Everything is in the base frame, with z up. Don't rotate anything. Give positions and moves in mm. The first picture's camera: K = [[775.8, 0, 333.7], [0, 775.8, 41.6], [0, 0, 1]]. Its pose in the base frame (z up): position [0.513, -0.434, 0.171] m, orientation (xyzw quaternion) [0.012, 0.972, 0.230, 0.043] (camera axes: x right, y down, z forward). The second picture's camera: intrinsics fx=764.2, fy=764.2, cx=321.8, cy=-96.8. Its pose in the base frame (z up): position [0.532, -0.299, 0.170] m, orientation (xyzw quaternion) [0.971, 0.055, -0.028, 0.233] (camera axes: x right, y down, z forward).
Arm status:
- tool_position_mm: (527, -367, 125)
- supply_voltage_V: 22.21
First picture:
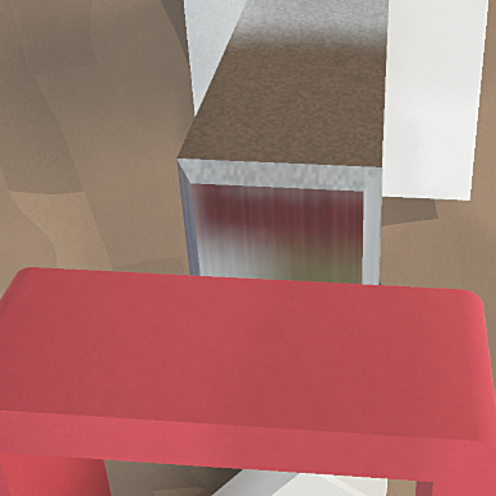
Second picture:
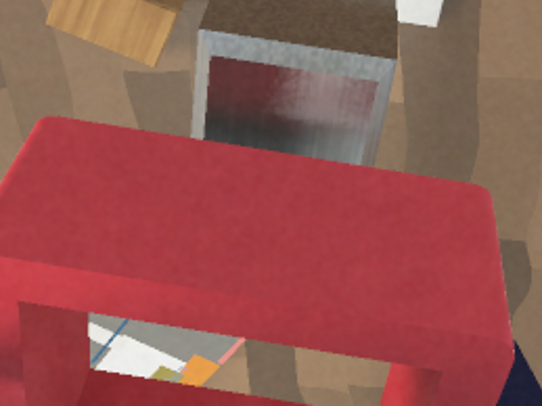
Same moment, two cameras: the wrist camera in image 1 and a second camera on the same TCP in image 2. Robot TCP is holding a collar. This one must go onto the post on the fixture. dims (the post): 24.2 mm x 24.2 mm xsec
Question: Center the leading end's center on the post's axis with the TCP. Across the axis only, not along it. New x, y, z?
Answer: (528, -368, 125)
